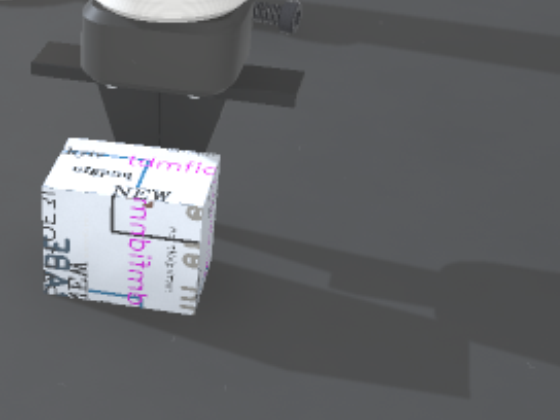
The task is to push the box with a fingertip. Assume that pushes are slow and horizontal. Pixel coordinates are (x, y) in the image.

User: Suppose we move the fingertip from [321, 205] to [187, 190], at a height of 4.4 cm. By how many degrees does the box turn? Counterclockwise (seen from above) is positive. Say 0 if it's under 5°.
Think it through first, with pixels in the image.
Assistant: In the image, it goes mostly left.
The center of mass is at [130, 224]. Projected to the push's height, it's at [132, 184].
The push's line passes through the center of mass.
Pushing left, through the center of mass, slides it with almost no turn.
Answer: 0
